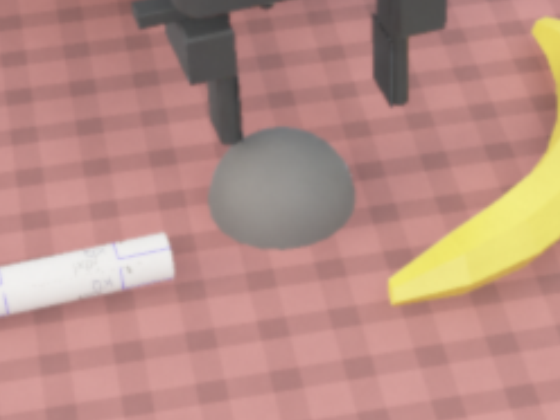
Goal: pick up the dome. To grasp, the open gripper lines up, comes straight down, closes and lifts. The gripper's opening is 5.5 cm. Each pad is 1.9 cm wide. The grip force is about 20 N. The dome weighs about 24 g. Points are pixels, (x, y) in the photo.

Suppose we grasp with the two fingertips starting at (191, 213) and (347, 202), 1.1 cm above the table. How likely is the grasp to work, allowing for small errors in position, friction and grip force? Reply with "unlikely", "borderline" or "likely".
borderline
